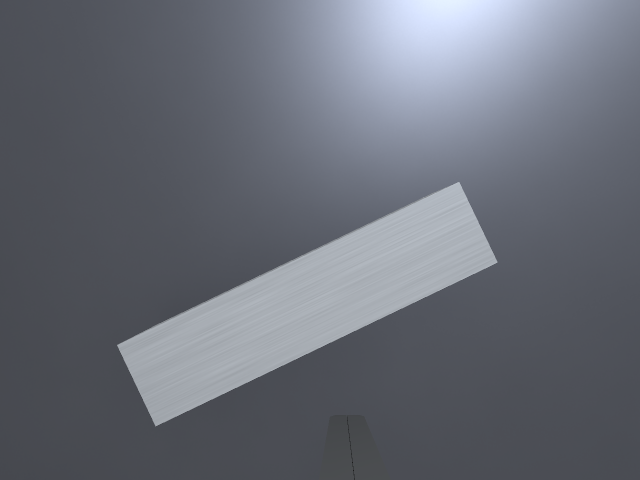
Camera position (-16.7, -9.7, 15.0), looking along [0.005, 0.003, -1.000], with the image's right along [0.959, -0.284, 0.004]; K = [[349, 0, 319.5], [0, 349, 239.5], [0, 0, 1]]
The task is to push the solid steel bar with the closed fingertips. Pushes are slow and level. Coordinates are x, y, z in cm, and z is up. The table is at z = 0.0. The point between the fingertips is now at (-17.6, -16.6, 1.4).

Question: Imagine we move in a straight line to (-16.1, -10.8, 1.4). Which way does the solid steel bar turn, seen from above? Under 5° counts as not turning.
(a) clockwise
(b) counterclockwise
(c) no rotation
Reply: b
